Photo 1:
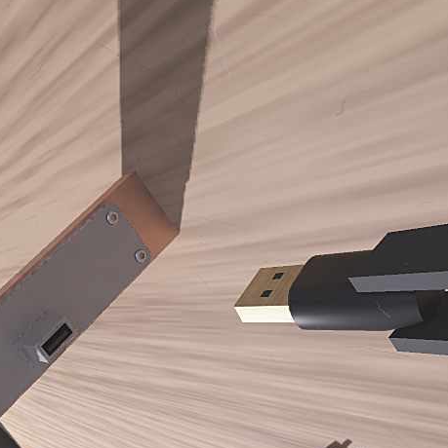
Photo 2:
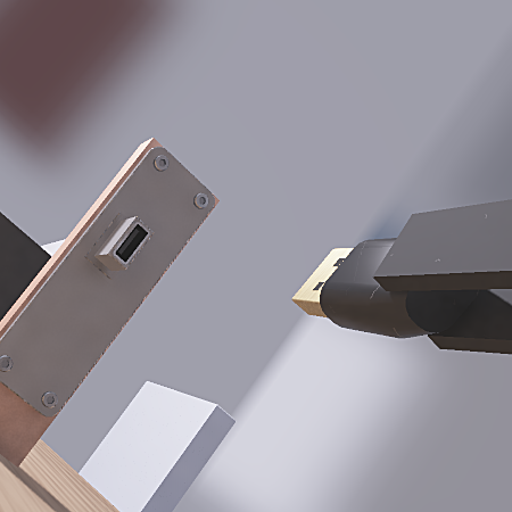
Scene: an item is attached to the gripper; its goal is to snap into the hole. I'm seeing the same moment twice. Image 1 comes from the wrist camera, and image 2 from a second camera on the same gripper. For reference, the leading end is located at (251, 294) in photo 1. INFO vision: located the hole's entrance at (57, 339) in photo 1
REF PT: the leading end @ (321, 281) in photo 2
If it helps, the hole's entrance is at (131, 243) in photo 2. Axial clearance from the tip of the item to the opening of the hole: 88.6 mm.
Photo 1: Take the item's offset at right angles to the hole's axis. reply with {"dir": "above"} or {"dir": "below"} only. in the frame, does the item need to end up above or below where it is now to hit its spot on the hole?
{"dir": "below"}
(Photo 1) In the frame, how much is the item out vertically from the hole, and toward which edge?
13.0 mm, toward the top edge
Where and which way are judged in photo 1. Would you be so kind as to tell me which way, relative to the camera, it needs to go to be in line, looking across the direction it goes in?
Toward the camera
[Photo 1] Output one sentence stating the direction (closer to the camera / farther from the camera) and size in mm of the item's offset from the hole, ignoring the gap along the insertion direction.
The item is 2.1 mm farther from the camera.
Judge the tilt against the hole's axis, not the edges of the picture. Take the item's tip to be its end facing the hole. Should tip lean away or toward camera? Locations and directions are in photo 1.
away
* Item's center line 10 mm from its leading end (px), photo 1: (297, 292)
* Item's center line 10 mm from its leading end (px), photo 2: (352, 283)
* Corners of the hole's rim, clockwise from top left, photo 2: (137, 223), (148, 233), (125, 262), (114, 253)
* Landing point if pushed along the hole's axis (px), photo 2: (129, 284)
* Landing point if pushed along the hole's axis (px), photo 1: (63, 302)
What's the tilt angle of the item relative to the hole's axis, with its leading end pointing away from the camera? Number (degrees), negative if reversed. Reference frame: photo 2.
10.9
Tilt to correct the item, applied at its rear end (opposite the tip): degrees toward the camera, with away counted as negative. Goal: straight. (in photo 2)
-10.9°
